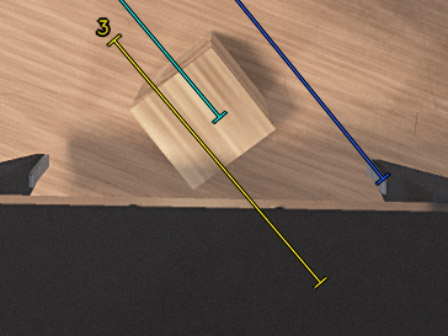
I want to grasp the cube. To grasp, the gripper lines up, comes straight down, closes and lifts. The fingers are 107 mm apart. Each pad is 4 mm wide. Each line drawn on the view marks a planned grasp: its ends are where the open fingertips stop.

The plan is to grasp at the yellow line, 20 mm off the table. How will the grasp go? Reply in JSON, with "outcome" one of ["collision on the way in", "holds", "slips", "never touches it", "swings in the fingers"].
{"outcome": "holds"}
